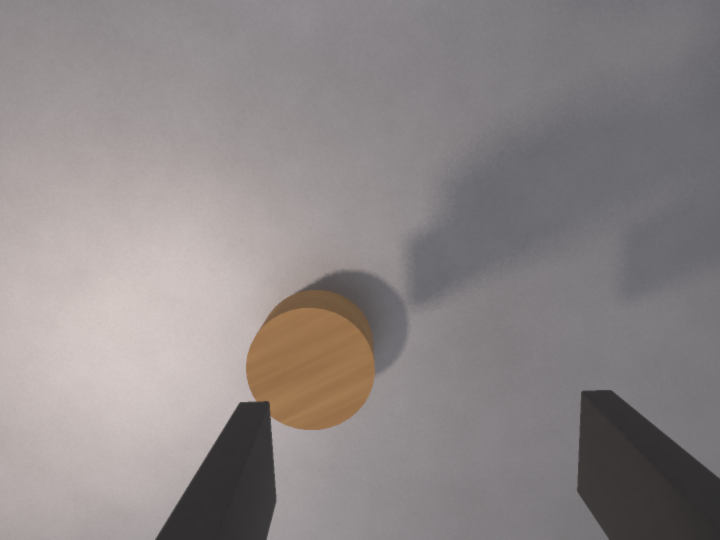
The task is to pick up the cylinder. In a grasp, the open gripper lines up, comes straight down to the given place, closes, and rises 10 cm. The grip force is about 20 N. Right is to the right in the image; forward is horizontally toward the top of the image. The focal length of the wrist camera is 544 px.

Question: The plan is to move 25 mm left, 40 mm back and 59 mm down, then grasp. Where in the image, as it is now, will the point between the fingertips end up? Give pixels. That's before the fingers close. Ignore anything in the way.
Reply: (318, 469)

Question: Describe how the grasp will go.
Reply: The fingers miss it, and close on air.

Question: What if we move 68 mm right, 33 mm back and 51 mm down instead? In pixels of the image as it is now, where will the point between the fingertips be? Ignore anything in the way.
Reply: (635, 463)

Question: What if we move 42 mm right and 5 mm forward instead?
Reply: (652, 424)

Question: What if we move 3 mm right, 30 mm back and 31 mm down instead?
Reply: (422, 493)

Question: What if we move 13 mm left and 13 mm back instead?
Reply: (356, 508)

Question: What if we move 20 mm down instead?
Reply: (415, 402)

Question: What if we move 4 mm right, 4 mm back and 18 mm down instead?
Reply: (436, 422)

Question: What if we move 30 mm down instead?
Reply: (411, 385)
